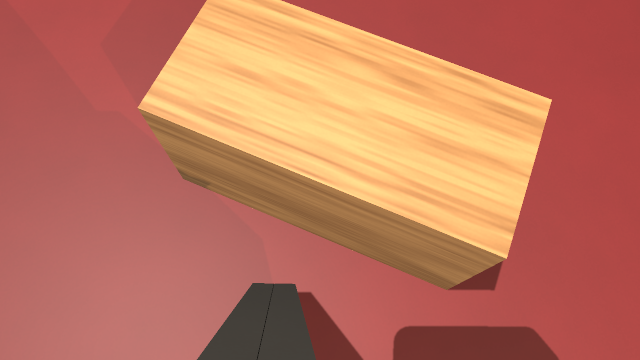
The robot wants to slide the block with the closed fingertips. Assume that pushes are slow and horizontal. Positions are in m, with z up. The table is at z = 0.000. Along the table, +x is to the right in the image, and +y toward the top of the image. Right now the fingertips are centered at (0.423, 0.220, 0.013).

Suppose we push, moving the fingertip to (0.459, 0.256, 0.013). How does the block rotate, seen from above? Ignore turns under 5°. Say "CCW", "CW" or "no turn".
CCW

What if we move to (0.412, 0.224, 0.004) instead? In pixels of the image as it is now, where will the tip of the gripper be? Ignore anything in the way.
(245, 296)

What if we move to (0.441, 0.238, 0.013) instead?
(327, 250)
